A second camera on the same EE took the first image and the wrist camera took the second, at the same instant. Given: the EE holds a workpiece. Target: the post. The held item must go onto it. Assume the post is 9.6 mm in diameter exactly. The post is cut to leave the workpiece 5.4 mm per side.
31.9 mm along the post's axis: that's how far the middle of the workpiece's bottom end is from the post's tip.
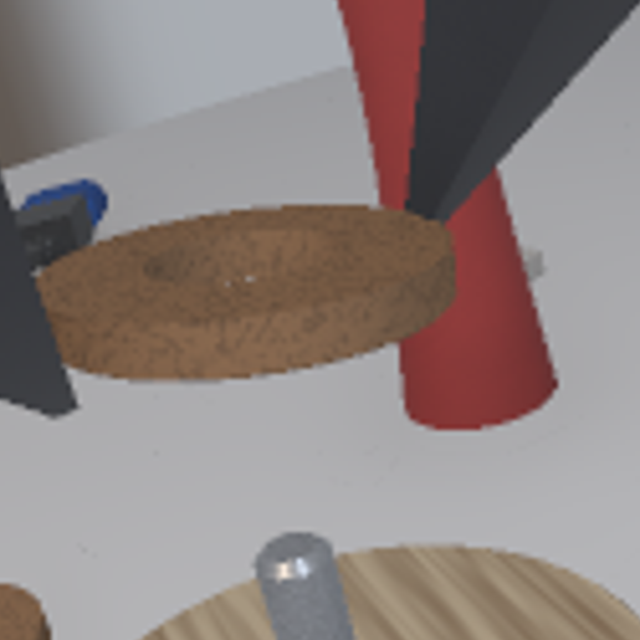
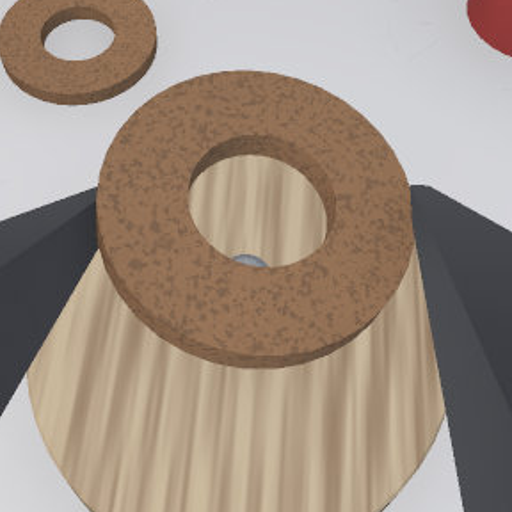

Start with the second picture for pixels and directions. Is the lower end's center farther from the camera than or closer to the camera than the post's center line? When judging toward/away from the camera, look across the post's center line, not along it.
closer
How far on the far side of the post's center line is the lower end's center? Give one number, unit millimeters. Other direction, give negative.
-5.4
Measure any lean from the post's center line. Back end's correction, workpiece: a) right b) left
b
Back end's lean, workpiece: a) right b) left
a
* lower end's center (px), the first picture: (247, 306)
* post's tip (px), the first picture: (290, 546)
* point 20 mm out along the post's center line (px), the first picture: (248, 396)
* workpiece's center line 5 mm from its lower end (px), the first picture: (241, 260)
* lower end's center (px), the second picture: (256, 216)
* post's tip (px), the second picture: (245, 275)
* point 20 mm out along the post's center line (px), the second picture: (248, 221)
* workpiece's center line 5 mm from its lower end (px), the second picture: (262, 199)
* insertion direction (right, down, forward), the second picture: [-0.12, 0.58, 0.81]
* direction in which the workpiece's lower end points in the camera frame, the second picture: [-0.25, 0.56, 0.79]
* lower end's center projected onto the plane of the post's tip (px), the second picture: (250, 304)
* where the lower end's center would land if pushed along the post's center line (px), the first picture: (316, 561)
